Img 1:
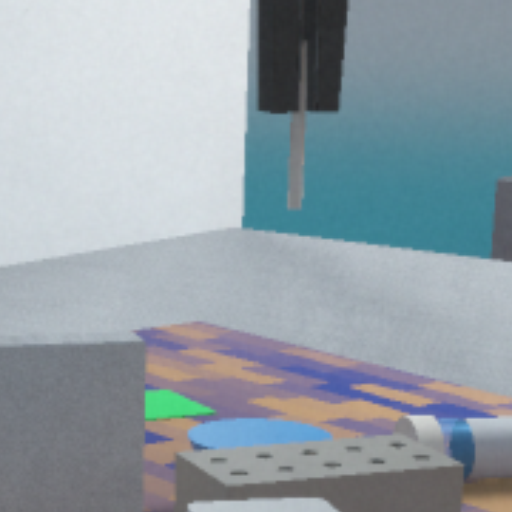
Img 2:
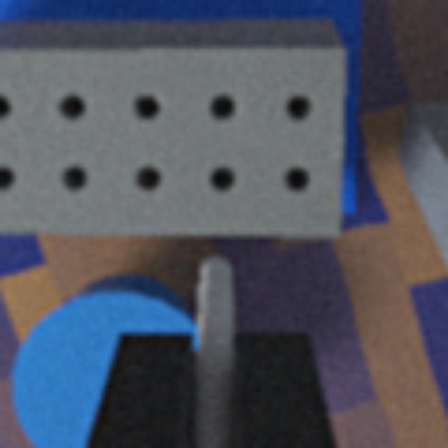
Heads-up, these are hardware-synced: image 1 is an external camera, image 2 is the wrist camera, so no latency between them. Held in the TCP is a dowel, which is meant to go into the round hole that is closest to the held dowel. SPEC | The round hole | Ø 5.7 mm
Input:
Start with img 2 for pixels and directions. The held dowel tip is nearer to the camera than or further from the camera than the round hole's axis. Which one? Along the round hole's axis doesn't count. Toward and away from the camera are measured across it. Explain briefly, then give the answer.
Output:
Img 2: tip at (216, 271), round hole at (223, 107)
Img 1: tip at (294, 208), round hole at (285, 468)
Let g be the gap along the axis, d the offset away from img 2's camera, and s the offset to the right in img 2
s ≈ -0.6 mm
In img 2 it looks 24.8 mm out along the axis: 0.26 g + 0.97 d = 24.8
In img 1 it looks 83.5 mm out along the axis: 0.97 g + 0.24 d - 0.11 s = 83.5
Solving: g = 85.3 mm, d = 2.7 mm
Answer: Further
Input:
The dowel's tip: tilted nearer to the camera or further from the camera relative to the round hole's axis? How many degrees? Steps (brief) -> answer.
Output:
Tip at (216, 271)
30 mm back along its center line: (214, 368)
If it were straight, that would be at (214, 368)
The difference has a component of 0.0 px nearer to the camera
At about 7.22 px/mm, that's 0.0 / 7.22 = 0.0 mm
Its back end leans asin(0.0 / 30) = 0° that way
Answer: 0°
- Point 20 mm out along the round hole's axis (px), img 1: (287, 410)
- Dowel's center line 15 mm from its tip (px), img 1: (296, 161)
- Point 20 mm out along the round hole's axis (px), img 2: (223, 132)
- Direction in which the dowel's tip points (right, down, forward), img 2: [0.07, -0.26, 0.96]
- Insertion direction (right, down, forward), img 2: [0.07, -0.26, 0.96]
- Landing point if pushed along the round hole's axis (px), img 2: (220, 117)
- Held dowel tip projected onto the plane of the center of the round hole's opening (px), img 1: (283, 466)
